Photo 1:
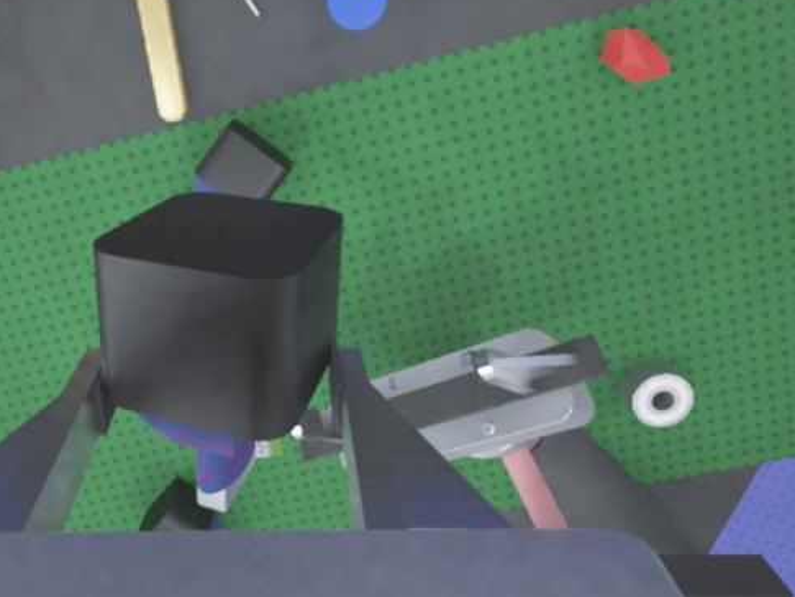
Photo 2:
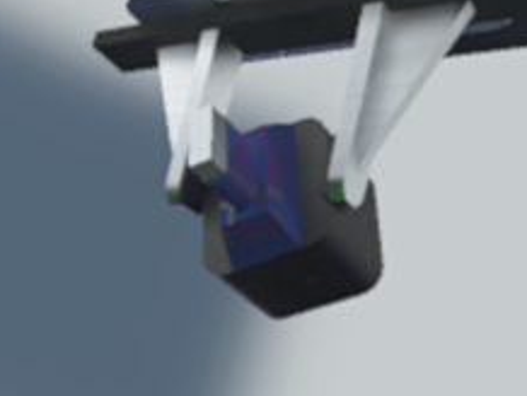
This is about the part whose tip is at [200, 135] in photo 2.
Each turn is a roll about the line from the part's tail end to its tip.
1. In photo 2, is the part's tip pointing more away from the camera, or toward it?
toward
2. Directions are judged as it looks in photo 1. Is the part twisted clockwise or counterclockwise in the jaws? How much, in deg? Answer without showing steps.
19° clockwise
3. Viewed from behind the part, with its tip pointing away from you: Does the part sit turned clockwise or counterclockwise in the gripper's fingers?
clockwise
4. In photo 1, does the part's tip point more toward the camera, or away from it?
away
